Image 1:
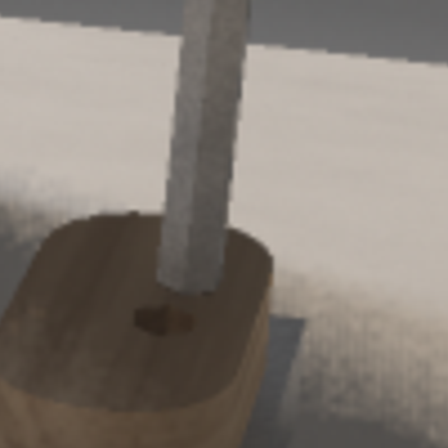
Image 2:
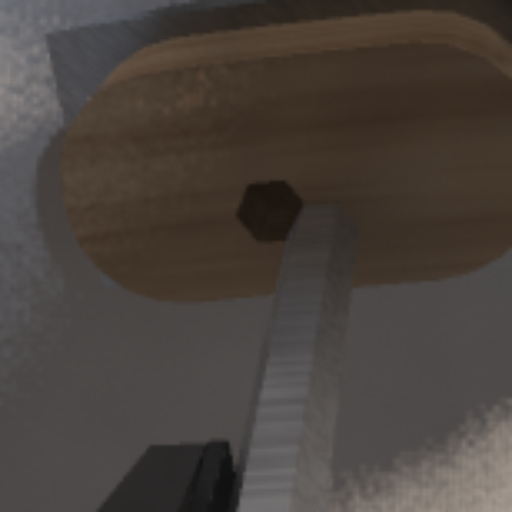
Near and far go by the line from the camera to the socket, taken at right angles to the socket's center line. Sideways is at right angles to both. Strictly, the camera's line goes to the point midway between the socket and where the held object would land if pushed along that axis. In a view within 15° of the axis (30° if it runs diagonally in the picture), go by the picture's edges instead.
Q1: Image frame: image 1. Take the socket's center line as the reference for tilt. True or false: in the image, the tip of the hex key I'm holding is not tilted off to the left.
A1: False
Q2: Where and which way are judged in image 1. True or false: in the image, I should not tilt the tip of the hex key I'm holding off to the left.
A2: True
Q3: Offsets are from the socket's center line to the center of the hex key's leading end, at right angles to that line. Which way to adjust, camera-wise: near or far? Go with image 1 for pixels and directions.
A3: Near.
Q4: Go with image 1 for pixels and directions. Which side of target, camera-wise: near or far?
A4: Far.
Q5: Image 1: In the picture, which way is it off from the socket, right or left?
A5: right
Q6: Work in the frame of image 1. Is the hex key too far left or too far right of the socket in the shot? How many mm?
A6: Right, 3 mm
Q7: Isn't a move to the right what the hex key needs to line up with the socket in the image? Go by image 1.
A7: No
